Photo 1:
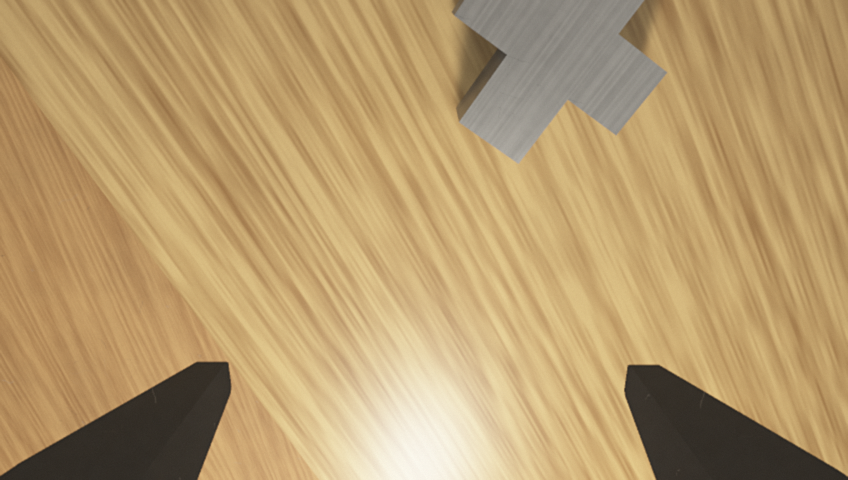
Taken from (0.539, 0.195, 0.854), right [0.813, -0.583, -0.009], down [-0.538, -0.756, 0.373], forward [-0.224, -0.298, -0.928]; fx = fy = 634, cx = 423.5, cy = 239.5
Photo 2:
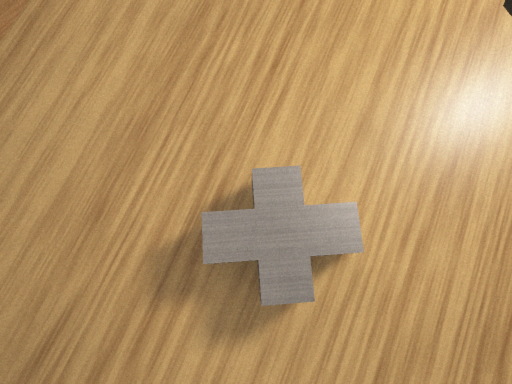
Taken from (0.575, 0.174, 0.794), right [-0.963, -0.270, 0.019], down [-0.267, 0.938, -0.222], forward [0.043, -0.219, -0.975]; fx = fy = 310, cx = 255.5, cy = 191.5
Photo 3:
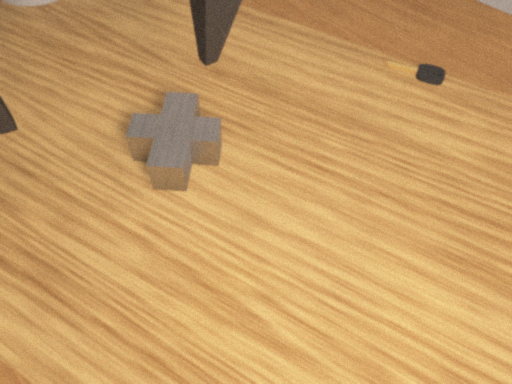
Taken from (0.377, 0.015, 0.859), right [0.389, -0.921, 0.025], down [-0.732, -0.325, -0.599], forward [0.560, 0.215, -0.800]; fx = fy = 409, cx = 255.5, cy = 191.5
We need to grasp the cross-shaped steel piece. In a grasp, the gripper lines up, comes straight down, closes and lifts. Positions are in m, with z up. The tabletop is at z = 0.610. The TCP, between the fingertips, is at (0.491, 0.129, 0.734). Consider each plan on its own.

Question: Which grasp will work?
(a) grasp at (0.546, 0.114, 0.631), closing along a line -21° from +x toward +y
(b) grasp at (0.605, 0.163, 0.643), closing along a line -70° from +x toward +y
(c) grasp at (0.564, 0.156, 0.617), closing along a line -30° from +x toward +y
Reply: (c)

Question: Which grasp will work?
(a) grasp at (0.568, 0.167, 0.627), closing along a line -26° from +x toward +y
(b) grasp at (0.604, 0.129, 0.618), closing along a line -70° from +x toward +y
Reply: (a)

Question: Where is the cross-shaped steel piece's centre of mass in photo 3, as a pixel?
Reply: (176, 139)

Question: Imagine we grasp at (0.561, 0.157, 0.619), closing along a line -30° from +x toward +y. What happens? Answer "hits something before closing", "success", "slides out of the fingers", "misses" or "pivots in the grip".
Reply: success

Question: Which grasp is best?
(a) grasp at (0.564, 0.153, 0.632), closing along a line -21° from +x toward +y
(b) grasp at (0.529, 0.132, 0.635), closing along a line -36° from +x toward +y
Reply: (a)

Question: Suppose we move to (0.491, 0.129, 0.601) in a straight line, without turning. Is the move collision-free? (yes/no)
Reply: no
